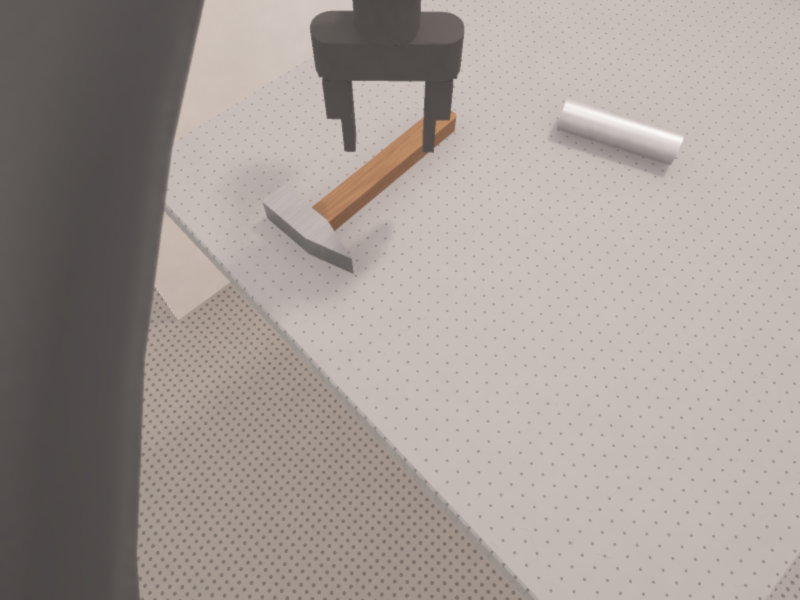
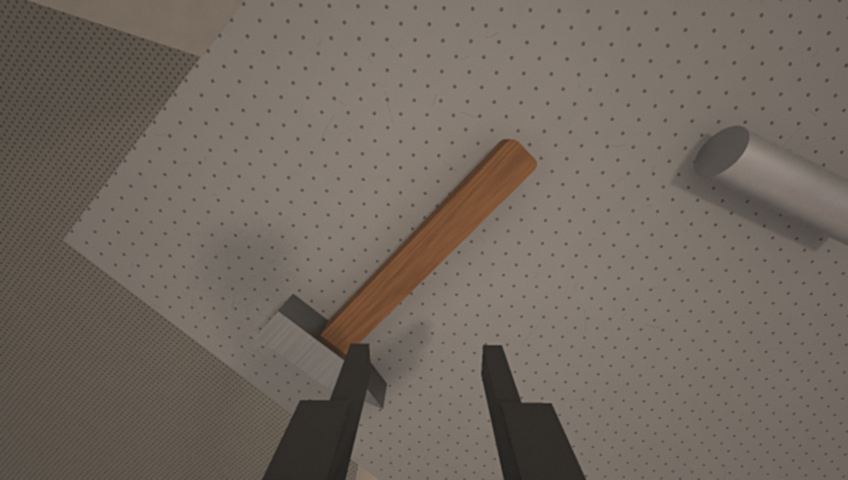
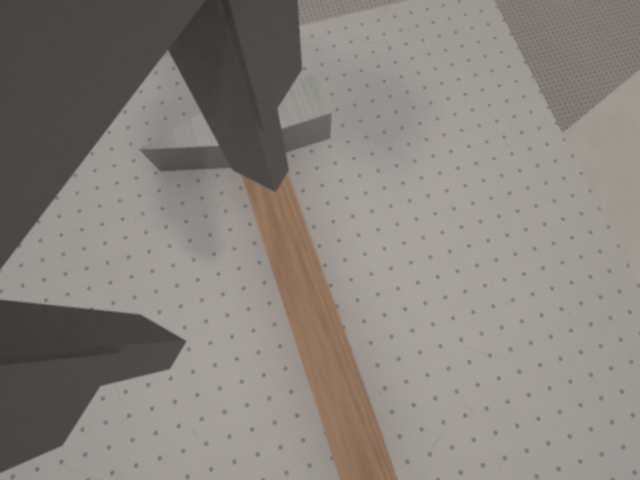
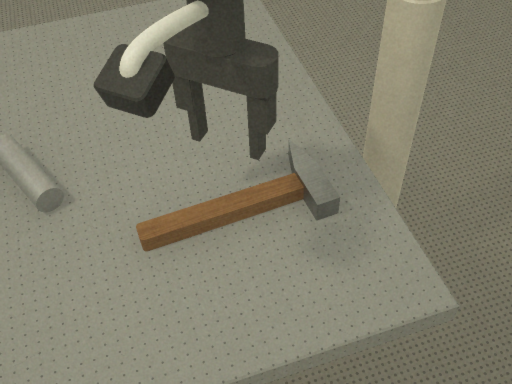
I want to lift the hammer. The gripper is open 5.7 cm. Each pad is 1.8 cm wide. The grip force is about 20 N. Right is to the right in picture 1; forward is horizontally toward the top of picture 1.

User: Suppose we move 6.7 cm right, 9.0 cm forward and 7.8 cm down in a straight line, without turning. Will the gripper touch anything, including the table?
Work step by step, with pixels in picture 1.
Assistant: Path of the gripper's tip: [389, 144] to [456, 128]
Height above the table: 7.9 cm to 0.2 cm
After 10.6 cm, a finger hits the hammer at [413, 124].
Answer: Yes
